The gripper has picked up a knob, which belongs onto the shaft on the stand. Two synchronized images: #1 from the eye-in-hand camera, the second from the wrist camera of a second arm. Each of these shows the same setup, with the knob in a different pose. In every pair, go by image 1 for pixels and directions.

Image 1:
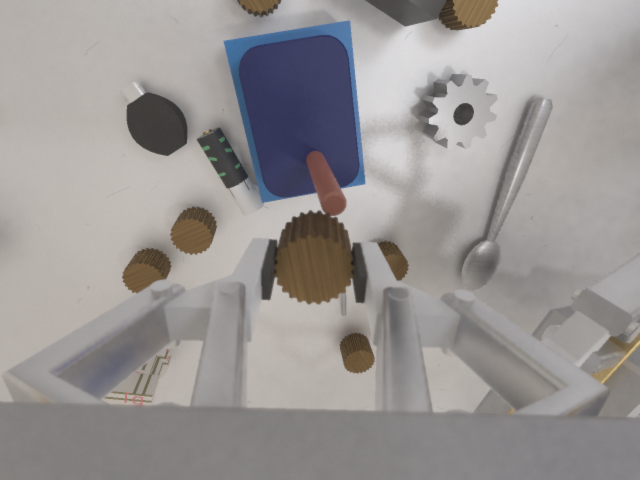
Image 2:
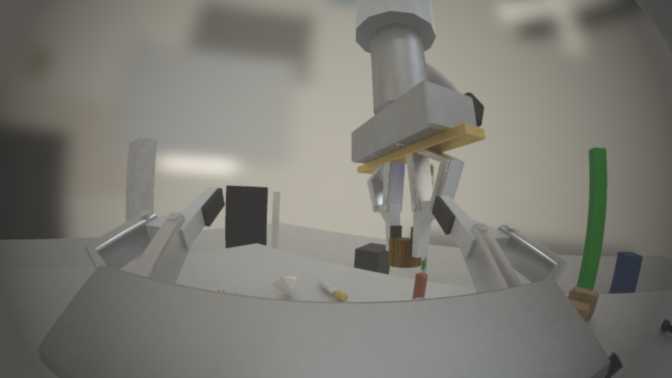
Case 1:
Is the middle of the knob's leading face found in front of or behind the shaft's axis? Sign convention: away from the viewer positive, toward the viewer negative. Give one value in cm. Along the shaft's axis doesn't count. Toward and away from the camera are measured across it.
0.8

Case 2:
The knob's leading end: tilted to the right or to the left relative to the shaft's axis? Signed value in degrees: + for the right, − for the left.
6
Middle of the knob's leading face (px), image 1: (314, 242)
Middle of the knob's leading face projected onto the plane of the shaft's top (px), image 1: (312, 234)
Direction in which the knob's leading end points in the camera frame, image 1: [-0.01, -0.43, 0.90]

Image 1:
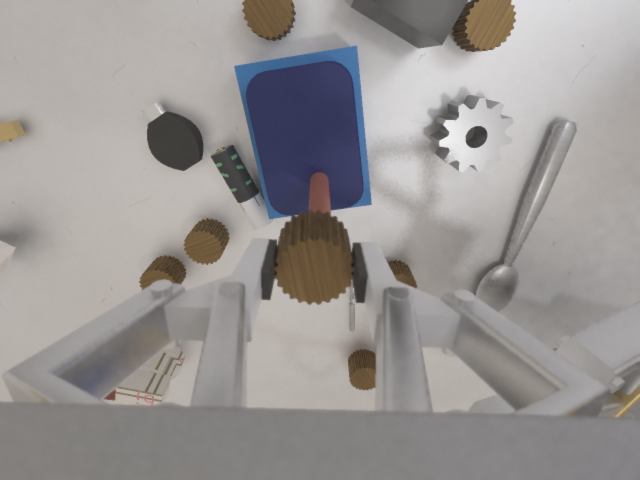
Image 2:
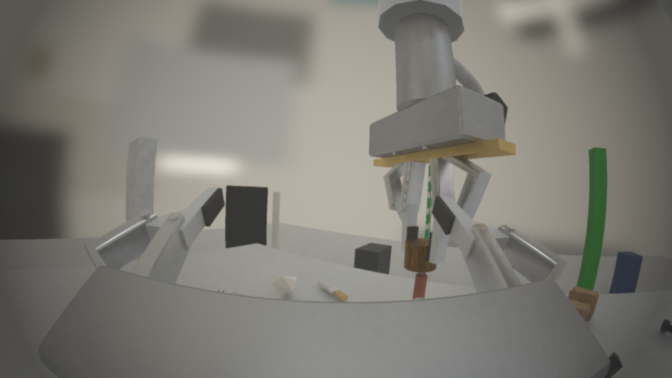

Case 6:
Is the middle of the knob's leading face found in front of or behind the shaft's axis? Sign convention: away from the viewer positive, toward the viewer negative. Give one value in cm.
0.1

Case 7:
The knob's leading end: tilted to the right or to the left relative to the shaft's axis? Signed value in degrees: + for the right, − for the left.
-1
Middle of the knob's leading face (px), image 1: (314, 241)
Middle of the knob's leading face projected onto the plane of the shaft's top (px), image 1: (314, 235)
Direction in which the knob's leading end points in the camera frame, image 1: [-0.02, -0.49, 0.87]

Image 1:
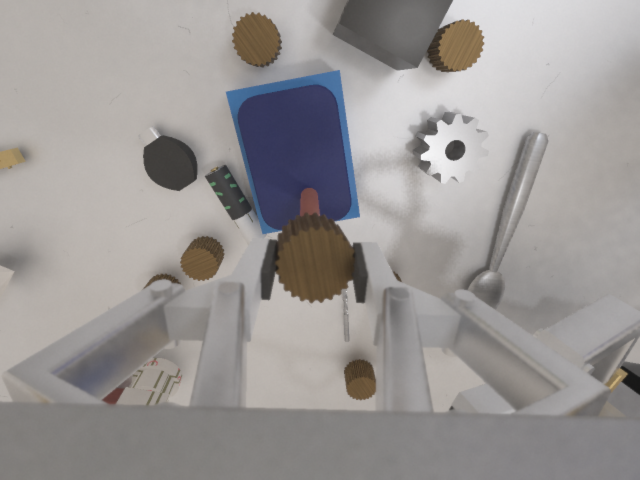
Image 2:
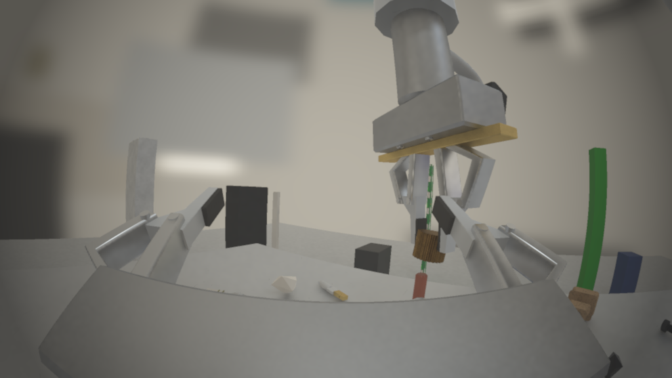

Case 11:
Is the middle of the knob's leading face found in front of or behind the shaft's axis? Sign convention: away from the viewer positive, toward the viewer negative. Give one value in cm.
-0.4

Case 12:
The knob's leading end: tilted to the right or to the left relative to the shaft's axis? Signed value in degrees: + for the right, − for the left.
-5
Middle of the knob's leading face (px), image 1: (310, 246)
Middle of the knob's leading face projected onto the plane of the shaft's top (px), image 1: (310, 233)
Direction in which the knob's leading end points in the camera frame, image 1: [-0.11, -0.29, 0.95]

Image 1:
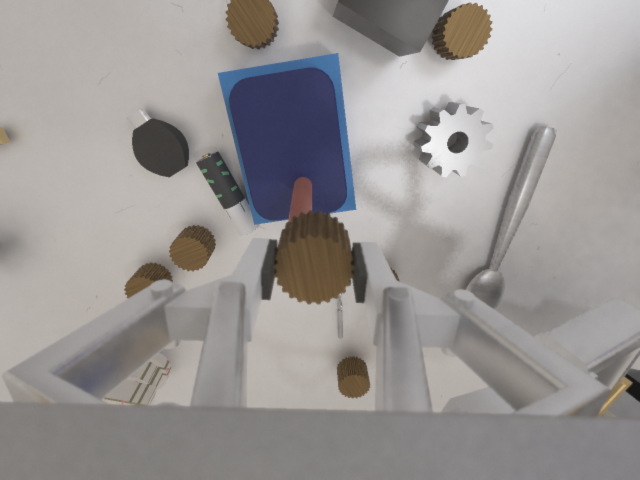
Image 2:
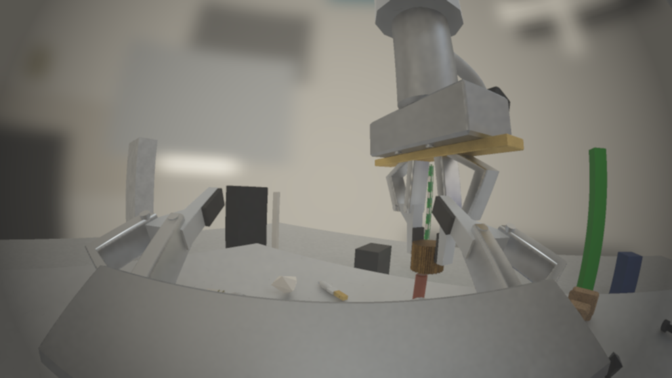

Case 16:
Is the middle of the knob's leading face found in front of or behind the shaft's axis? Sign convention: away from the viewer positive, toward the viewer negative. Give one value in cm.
0.1

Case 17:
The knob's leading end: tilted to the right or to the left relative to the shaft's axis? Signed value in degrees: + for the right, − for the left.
1
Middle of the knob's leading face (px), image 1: (314, 242)
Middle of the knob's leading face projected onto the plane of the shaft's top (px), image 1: (314, 236)
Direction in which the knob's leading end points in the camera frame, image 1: [-0.01, -0.43, 0.90]

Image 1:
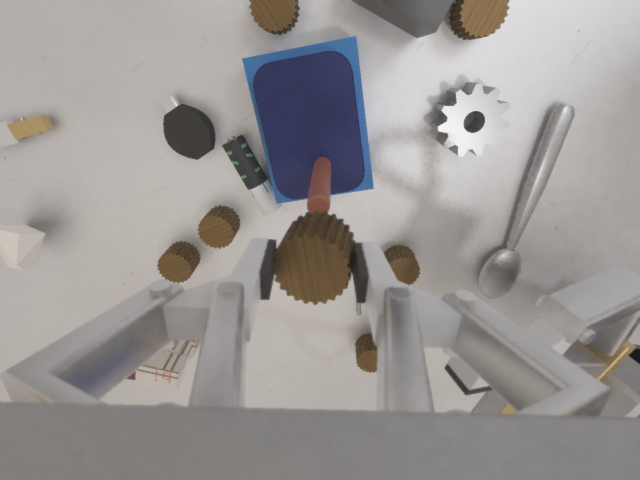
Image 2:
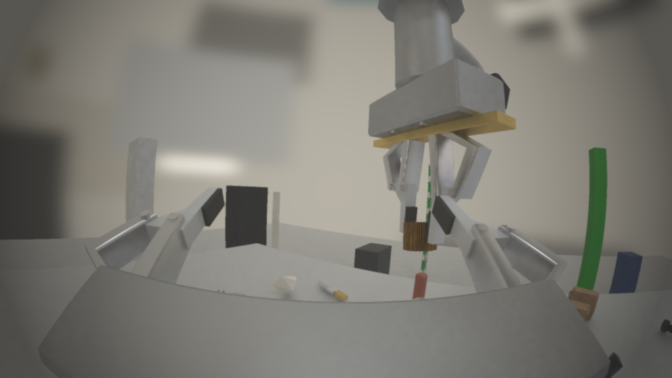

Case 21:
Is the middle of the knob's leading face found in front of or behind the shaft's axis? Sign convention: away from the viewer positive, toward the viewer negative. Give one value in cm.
0.6

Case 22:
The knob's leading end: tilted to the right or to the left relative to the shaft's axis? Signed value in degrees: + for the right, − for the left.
7
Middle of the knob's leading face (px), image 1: (320, 243)
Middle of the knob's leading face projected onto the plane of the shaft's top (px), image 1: (322, 220)
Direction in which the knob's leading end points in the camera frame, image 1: [0.15, -0.42, 0.89]

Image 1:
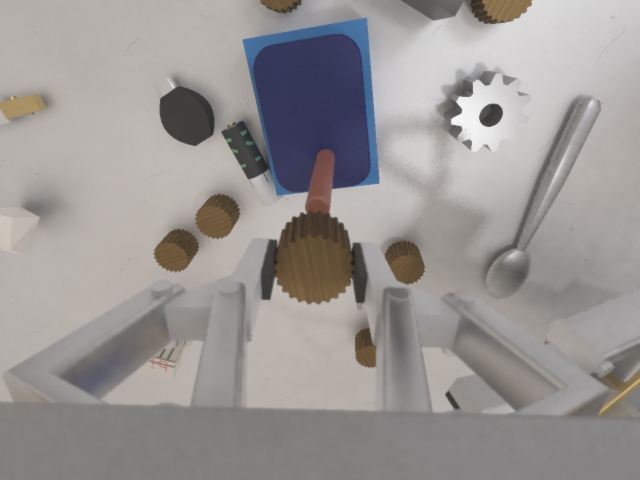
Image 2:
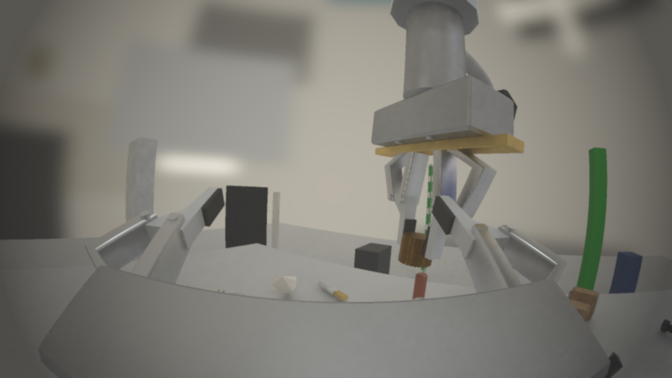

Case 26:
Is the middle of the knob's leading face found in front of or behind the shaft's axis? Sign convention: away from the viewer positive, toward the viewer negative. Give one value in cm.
0.8

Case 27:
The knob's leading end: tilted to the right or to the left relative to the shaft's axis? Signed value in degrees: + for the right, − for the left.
-3
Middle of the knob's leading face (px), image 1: (314, 242)
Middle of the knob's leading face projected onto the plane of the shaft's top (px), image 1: (316, 229)
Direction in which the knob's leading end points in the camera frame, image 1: [-0.01, -0.43, 0.90]
